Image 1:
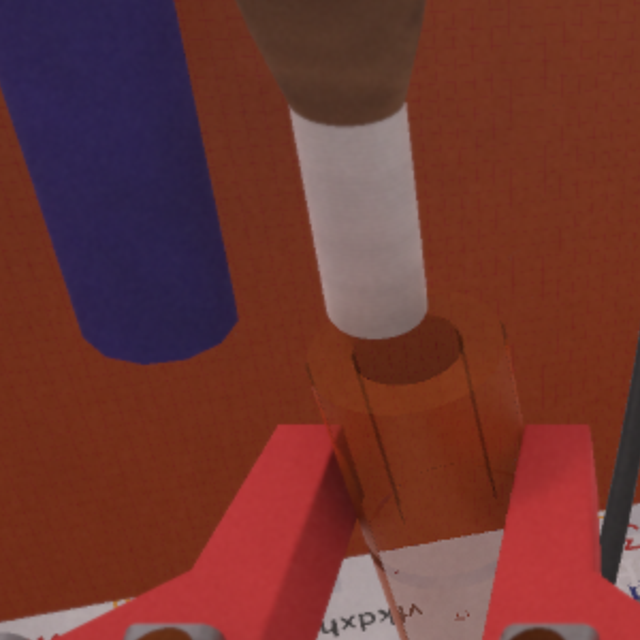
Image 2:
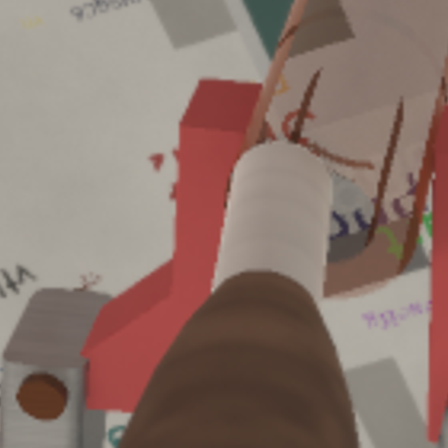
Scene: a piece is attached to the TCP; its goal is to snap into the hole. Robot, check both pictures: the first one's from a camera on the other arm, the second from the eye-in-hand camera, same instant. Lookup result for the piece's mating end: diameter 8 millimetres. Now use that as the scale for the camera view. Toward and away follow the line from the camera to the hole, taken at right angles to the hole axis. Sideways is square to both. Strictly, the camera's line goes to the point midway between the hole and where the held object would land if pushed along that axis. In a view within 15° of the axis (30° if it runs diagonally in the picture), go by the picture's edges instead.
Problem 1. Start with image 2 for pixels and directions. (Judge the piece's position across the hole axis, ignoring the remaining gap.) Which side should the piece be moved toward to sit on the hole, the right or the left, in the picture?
right
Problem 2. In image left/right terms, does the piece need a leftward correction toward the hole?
No
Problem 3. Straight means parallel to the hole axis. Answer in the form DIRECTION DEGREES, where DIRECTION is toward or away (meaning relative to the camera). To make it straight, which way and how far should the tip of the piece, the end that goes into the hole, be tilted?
toward 3
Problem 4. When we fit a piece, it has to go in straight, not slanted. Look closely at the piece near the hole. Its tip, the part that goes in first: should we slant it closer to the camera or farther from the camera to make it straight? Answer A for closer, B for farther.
A
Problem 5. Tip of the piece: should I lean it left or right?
Right.
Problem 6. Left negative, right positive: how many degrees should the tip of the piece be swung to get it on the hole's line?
5°
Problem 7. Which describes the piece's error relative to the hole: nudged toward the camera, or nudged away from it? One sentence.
It's nudged toward the camera.
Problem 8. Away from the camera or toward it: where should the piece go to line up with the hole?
Away from it
